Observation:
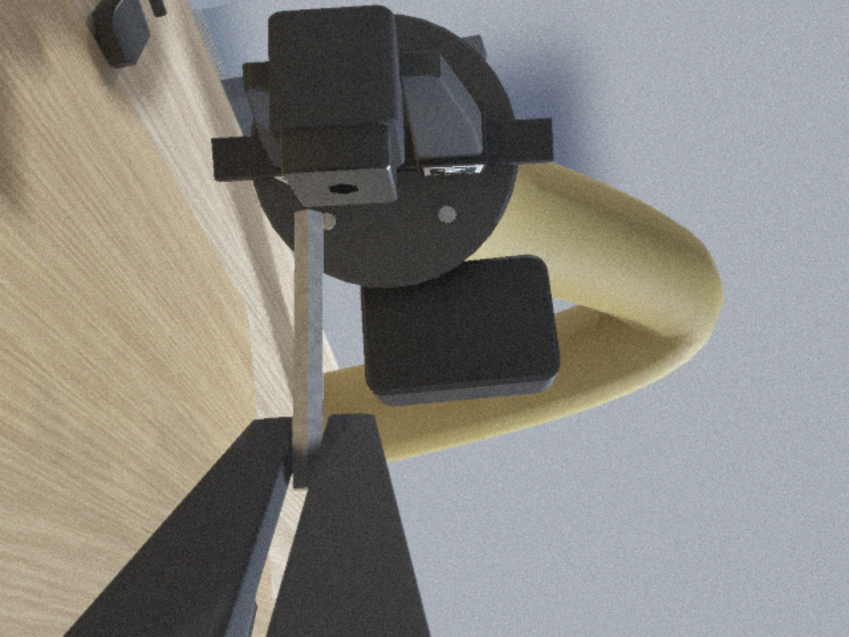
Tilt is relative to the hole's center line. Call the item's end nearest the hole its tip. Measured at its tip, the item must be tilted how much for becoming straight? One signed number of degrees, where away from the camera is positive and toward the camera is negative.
-6°

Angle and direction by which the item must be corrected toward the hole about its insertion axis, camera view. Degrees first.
8° counterclockwise

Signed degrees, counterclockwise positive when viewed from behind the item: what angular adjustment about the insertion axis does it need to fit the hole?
+8

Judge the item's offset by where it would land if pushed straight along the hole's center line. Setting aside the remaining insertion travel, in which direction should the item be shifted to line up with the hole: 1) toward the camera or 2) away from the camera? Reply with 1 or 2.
2

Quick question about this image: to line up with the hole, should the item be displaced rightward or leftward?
It should be displaced rightward.

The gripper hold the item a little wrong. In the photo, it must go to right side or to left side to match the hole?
Right side
